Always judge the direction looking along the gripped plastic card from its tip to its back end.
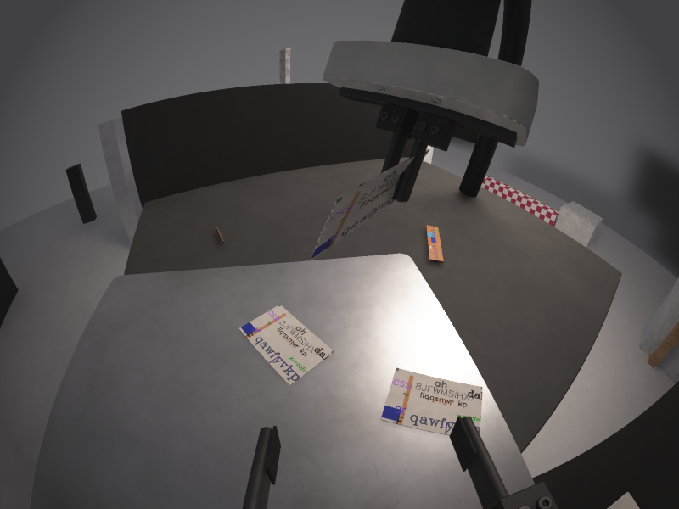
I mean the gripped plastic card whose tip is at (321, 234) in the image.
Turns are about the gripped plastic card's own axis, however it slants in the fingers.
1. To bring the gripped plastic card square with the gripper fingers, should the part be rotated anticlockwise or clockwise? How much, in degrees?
23° anticlockwise

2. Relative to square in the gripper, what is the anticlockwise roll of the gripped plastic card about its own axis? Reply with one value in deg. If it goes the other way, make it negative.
-23
